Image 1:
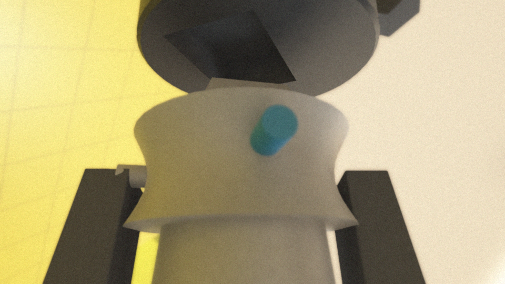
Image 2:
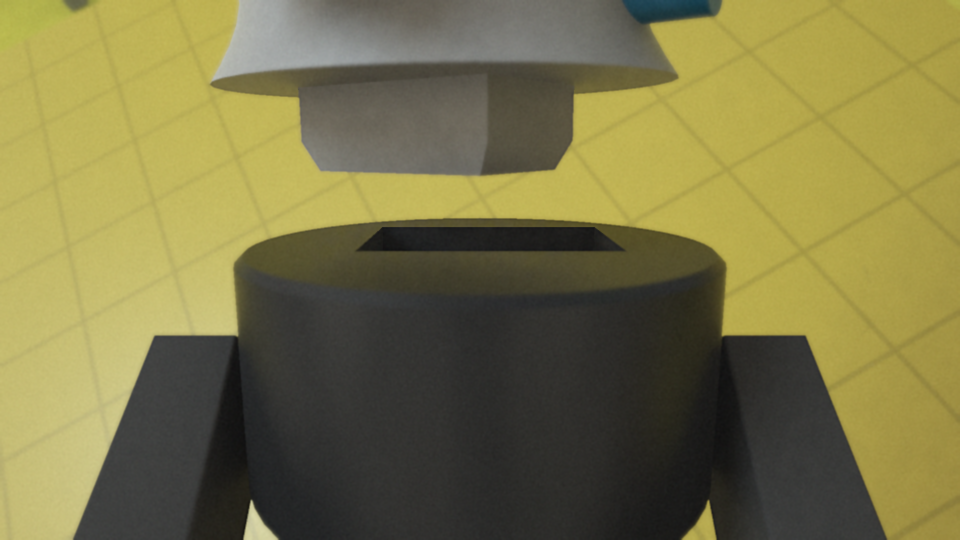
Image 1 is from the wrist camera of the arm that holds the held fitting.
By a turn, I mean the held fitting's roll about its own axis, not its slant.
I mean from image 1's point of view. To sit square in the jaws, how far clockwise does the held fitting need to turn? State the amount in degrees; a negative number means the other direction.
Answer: -10
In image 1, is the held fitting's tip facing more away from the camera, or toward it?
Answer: away
